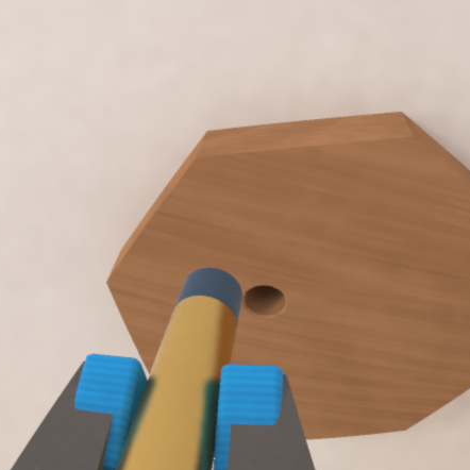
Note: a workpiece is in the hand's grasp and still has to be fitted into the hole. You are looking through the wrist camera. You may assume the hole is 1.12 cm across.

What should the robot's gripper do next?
Swing the workpiece's tail end 8.8 deg away from the camera, pivoting on its tip. Shift the workpiece 11.2 mm right and 32.9 mm away from the camera. Then guide it straight in.

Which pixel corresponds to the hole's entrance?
[264, 302]

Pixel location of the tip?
[212, 292]

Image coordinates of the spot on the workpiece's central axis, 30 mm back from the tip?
[178, 419]

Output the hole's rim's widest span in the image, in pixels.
42 px

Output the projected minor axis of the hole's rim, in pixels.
30 px

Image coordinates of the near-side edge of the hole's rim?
[267, 287]

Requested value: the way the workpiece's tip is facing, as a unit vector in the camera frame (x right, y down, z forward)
[-0.04, -0.34, 0.94]

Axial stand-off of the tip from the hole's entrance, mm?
34.0 mm

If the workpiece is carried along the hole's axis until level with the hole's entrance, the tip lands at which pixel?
[234, 192]
